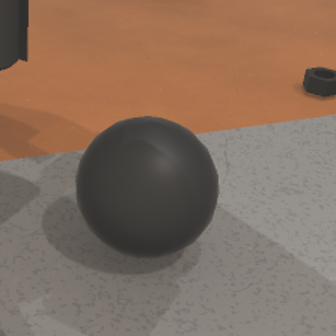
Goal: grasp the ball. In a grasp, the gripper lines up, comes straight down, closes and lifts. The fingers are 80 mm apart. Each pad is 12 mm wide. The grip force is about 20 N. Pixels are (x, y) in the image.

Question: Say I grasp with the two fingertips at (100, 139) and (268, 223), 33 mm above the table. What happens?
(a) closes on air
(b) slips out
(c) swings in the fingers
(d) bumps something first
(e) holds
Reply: e
